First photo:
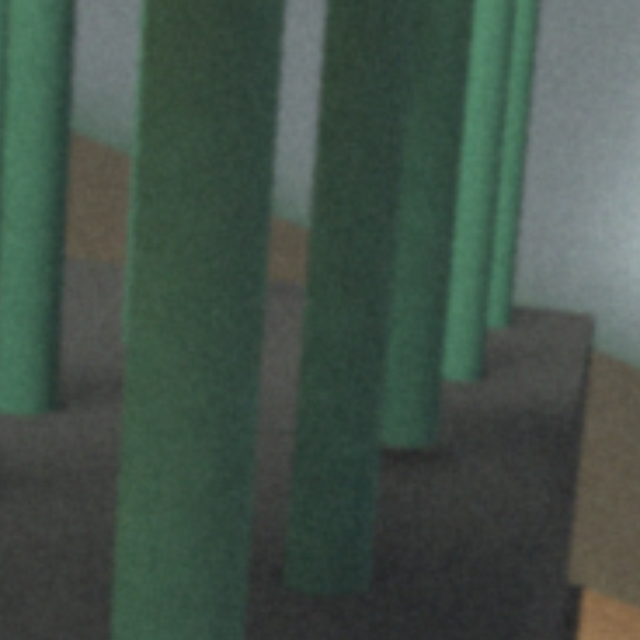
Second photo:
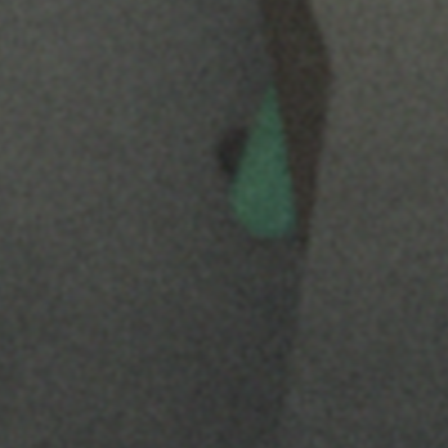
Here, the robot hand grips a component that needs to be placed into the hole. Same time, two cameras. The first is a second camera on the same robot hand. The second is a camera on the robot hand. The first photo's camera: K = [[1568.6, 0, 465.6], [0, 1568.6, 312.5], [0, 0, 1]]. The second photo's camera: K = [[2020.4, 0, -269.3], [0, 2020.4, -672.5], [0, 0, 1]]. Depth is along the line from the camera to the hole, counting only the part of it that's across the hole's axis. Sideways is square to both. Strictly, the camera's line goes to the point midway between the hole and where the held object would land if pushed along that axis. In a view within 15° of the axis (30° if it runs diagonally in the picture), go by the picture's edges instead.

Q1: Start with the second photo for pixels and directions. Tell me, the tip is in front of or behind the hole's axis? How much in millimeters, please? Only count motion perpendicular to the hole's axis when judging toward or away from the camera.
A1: 4.2 mm in front
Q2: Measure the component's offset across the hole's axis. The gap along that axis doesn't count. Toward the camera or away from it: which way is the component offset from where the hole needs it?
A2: Toward
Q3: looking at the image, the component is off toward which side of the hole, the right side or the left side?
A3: the right side
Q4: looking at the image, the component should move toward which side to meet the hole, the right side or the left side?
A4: the left side
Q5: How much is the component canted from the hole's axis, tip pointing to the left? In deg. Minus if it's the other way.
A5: 0
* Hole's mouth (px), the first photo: (408, 449)
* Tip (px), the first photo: (403, 437)
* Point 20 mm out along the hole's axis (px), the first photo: (429, 199)
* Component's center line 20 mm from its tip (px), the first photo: (425, 176)
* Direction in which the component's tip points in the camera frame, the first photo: [-0.09, 0.98, 0.16]
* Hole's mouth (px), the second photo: (253, 156)
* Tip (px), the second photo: (264, 202)
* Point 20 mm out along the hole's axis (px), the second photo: (302, 23)
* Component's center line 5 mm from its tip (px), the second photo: (276, 171)
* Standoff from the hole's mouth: 2.1 mm
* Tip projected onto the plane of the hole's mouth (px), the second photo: (260, 214)
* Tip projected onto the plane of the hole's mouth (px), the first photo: (401, 463)
